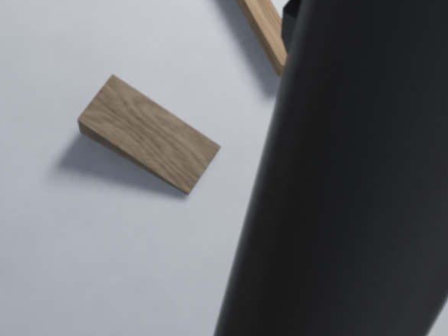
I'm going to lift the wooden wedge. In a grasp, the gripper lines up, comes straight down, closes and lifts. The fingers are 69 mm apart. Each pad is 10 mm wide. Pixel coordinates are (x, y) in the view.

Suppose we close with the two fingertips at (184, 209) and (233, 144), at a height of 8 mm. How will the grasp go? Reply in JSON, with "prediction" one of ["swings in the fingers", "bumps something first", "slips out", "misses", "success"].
{"prediction": "misses"}
